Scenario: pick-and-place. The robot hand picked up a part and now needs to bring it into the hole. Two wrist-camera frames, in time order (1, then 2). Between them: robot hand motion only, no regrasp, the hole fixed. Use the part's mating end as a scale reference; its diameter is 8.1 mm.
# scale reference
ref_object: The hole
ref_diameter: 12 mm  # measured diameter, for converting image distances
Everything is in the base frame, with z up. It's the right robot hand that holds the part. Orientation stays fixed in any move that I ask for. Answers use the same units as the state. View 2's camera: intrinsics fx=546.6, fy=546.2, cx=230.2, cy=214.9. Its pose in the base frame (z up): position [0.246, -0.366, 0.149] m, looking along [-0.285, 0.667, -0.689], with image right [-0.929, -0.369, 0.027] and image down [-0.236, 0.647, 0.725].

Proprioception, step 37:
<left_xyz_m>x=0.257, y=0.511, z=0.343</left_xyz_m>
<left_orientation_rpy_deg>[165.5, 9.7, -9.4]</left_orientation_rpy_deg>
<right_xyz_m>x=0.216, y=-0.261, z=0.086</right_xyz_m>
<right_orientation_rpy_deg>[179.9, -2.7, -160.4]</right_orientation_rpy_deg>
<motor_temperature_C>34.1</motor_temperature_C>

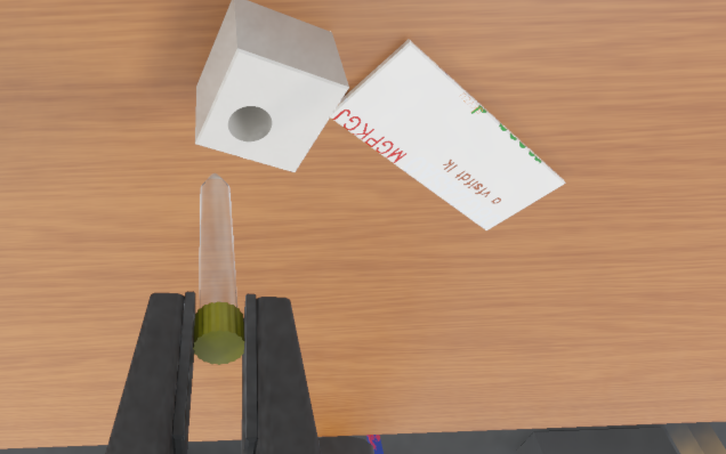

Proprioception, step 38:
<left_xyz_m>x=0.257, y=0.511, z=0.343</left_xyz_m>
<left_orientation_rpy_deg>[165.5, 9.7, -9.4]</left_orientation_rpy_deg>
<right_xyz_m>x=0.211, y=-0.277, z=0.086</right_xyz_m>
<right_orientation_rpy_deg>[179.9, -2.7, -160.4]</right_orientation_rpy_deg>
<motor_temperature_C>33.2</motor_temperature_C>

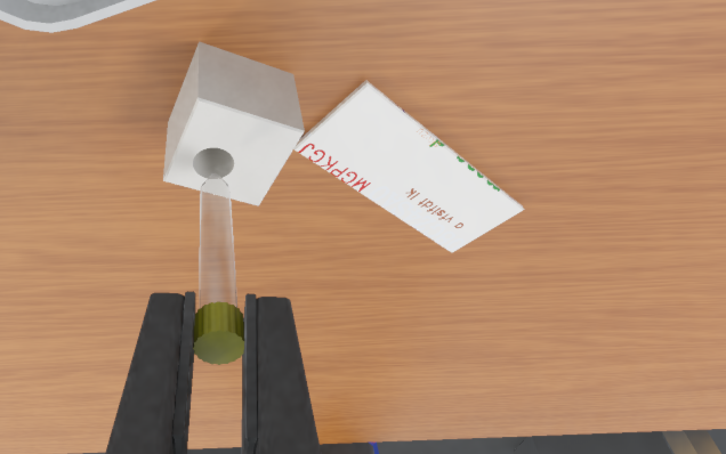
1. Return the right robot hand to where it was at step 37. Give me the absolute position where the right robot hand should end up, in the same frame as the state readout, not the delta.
x=0.216, y=-0.261, z=0.086
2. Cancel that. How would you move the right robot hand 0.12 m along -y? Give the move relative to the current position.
x=0.000, y=-0.120, z=0.000
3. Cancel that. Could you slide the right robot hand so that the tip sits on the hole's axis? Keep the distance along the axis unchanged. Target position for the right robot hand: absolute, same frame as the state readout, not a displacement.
x=0.211, y=-0.276, z=0.086
